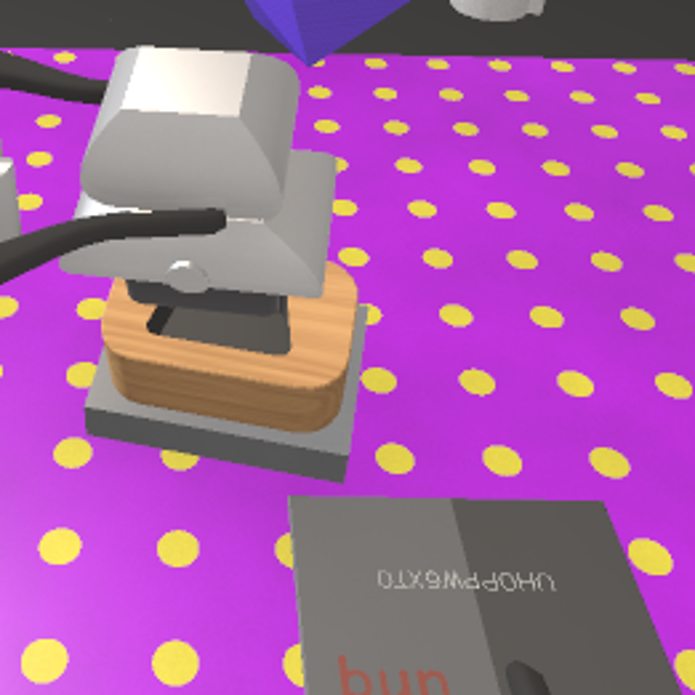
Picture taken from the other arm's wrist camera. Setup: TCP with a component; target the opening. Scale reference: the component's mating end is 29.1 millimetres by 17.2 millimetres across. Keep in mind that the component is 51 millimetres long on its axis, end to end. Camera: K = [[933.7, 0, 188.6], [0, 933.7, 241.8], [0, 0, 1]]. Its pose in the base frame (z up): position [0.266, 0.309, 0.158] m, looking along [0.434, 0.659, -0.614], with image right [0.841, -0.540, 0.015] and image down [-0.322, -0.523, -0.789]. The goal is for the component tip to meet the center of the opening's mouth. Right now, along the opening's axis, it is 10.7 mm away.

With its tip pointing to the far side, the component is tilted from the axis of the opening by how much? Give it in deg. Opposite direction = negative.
0
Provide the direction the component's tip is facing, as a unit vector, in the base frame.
[0.21, 0.16, -0.96]
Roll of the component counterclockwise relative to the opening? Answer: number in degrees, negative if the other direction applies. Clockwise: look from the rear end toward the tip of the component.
3
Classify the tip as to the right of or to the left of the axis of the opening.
left
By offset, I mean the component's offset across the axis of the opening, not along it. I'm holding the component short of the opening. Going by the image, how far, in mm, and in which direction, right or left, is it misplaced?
3 mm, left
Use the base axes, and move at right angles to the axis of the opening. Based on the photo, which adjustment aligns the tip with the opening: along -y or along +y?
-y
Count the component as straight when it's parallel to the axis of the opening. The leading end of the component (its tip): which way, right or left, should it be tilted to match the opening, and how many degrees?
Left, 2°
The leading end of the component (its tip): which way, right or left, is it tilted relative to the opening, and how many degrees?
Right, 2°
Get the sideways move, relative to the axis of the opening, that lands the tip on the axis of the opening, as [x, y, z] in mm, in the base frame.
[1.9, -2.2, 0.0]
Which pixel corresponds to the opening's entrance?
[224, 309]
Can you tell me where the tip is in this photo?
[209, 275]
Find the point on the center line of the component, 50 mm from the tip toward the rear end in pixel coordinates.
[188, 84]
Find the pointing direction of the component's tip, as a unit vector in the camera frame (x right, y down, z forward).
[0.08, 0.61, 0.79]
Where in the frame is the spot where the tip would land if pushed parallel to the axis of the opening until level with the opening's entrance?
[210, 306]
